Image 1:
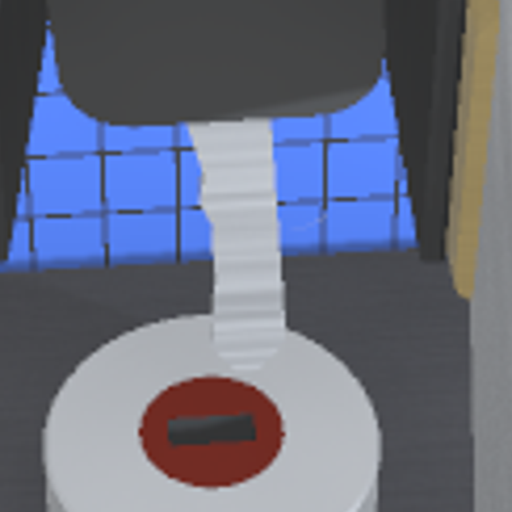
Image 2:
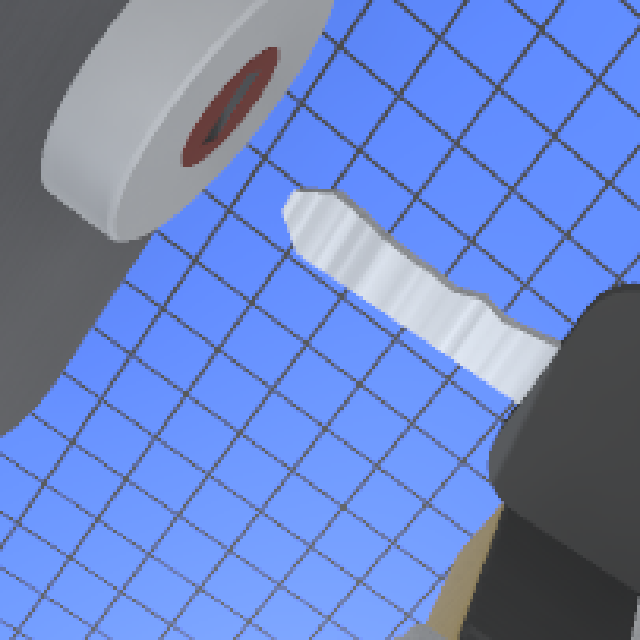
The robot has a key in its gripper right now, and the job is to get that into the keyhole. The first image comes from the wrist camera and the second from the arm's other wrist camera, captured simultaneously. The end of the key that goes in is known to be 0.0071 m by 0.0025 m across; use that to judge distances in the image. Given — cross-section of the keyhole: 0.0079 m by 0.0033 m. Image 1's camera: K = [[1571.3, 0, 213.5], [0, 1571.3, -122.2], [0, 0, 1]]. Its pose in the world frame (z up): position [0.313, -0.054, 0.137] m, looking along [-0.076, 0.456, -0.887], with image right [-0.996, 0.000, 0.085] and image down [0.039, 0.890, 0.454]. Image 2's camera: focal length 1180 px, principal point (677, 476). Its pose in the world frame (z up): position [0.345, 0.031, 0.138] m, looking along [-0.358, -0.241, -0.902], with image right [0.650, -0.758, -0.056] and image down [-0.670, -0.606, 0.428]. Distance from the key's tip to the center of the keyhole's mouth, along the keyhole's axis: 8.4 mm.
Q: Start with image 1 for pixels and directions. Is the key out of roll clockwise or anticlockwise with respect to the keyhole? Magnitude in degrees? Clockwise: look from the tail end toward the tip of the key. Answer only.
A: 5° clockwise
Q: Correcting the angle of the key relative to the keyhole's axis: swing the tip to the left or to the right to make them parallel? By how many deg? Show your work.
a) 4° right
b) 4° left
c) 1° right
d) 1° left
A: Tip at (246, 360)
30 mm back along its center line: (222, 77)
If it were straight, that would be at (250, 76)
The difference has a component of 27.7 px to the left
At about 12.6 px/mm, that's 27.7 / 12.6 = 2.2 mm
Its tail end leans asin(2.2 / 30) = 4° that way, so its tip points to the right
=> b
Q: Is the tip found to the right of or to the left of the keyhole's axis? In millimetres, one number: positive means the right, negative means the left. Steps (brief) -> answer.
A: Tip at (246, 360), keyhole at (211, 430)
Gap along the axis ≈ 8.4 mm
Pushed straight in, it lands at (246, 429)
Its miss has a component of 34.2 px to the right
Scale that way ≈ 11.05 px/mm
Offset = 34.2 / 11.05 = 3.1 mm
=> 3.1
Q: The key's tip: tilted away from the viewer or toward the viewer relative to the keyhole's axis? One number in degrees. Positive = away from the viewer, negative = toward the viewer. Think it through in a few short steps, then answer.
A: If it were straight, the key would be seen about 46° from end-on
It's seen about 46° from end-on
Its tail end leans 46 - 46 = 0°
=> 0
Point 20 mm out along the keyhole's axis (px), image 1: (211, 257)
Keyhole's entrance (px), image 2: (230, 107)
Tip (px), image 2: (291, 199)
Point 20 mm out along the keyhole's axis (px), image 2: (417, 257)
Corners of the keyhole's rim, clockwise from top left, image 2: (246, 74), (261, 69), (215, 139), (199, 145)
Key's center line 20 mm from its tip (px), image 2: (479, 328)
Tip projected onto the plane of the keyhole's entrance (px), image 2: (211, 135)
